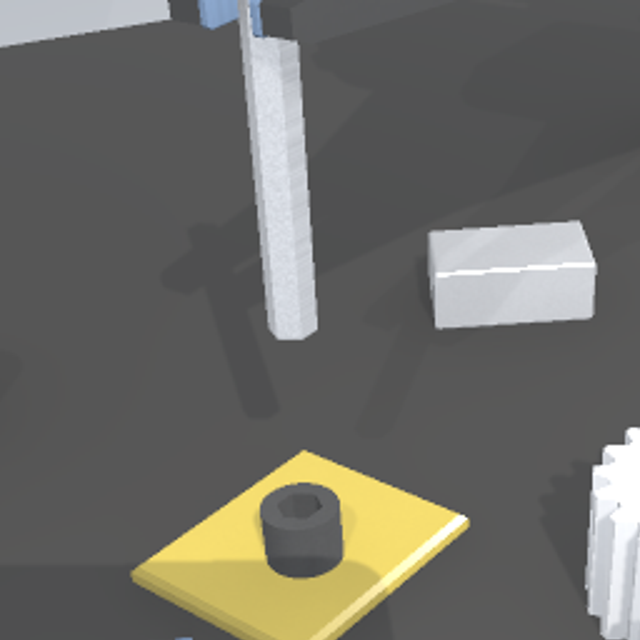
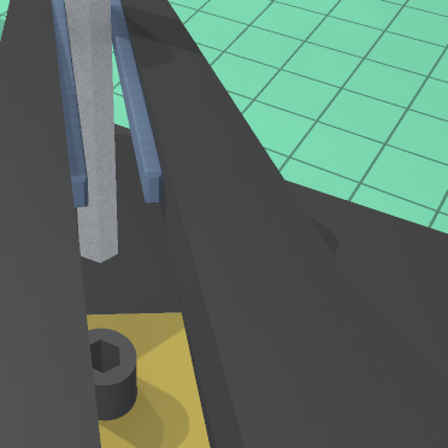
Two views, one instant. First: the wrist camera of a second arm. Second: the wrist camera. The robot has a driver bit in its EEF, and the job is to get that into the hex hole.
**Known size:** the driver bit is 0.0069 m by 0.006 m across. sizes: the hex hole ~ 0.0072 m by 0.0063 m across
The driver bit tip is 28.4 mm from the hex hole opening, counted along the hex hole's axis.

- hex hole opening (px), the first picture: (299, 505)
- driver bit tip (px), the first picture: (293, 331)
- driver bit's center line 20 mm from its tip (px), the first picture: (281, 190)
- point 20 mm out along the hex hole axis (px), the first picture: (286, 391)
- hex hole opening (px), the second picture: (102, 356)
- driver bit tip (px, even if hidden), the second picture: (98, 248)
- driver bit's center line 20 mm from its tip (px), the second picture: (94, 152)
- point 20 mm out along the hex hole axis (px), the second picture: (99, 274)
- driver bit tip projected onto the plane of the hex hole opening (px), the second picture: (102, 368)
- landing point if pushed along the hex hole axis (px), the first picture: (311, 498)

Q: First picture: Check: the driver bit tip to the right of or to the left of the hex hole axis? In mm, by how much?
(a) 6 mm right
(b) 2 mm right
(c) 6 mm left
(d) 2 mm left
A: b

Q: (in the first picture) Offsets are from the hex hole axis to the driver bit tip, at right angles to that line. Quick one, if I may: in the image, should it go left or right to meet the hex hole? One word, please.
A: left

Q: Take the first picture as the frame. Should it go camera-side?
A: Yes.

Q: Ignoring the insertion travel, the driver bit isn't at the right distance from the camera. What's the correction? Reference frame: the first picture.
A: Bring it closer to the camera.

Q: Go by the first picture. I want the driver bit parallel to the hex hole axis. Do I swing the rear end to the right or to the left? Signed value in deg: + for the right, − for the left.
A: -1

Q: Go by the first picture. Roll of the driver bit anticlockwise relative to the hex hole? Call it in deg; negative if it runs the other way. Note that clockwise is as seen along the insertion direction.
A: 2
